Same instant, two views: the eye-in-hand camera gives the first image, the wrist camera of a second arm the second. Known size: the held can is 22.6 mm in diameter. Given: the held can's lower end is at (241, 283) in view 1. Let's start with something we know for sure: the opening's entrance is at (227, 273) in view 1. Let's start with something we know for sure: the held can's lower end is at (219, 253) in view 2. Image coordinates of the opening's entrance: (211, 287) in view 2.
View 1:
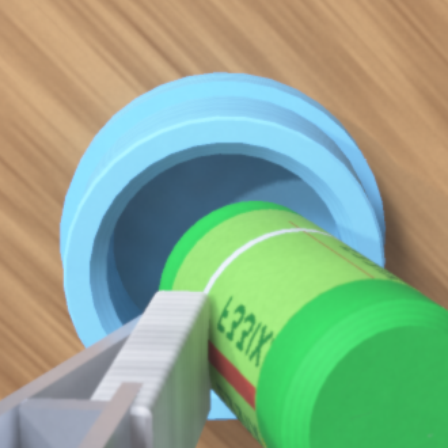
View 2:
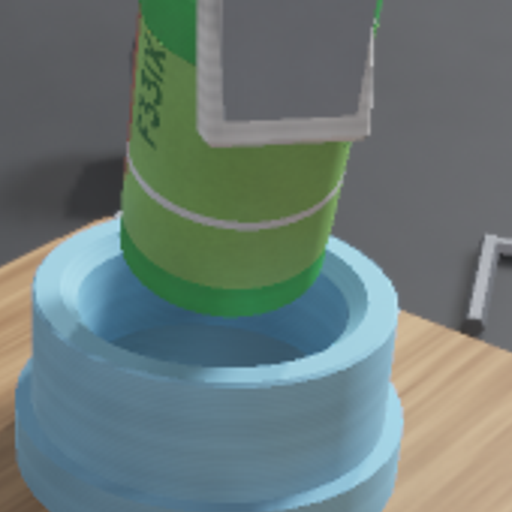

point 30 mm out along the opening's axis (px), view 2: (226, 39)
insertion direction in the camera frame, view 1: [-0.15, -0.21, 0.97]
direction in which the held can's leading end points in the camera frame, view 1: [-0.47, -0.19, 0.86]
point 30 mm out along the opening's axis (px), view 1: (230, 361)
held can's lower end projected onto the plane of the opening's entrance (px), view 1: (240, 270)
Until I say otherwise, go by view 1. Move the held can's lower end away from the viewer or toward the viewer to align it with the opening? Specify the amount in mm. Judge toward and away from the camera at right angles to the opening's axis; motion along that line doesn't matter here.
0 mm
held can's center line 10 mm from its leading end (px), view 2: (229, 189)
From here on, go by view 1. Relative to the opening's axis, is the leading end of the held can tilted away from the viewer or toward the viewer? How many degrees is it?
1 degree toward
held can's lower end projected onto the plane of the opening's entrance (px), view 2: (216, 294)
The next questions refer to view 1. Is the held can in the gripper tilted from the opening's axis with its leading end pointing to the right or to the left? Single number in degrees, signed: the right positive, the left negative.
-19
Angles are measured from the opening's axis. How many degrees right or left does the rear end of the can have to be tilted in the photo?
19° left.
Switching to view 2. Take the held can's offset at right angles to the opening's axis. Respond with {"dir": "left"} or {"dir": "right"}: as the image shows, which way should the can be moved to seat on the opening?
{"dir": "left"}
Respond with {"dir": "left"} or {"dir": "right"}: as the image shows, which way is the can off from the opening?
{"dir": "right"}
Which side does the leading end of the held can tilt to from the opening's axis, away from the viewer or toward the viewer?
away
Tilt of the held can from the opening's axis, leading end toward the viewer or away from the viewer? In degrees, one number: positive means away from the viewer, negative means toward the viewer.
19
